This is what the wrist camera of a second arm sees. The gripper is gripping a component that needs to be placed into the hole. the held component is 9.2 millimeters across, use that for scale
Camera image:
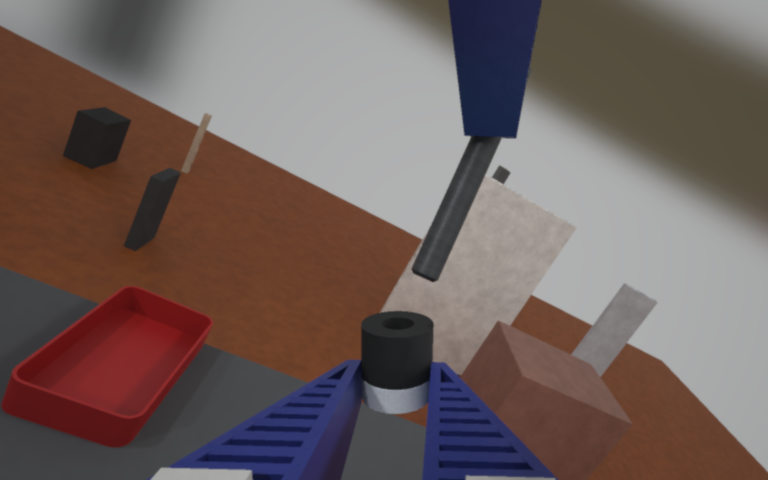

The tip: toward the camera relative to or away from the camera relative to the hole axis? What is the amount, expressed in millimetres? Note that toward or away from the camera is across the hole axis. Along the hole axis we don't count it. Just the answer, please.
9.2 mm toward
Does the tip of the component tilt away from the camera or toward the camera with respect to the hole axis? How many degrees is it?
15° toward
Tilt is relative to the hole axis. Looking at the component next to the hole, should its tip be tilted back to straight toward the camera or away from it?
Its tip should be tilted back away from the camera.
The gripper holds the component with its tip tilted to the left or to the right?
The tip is tilted to the left.
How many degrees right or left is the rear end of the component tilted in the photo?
23° right.
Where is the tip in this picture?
(423, 278)
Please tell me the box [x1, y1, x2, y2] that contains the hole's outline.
[381, 317, 414, 329]
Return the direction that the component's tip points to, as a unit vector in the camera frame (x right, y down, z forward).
[-0.41, 0.91, -0.06]
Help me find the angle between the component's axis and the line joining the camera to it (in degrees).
90
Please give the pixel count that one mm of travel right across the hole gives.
3.0
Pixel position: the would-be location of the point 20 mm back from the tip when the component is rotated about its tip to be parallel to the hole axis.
(424, 214)
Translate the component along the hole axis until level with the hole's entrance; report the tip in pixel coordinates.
(421, 333)
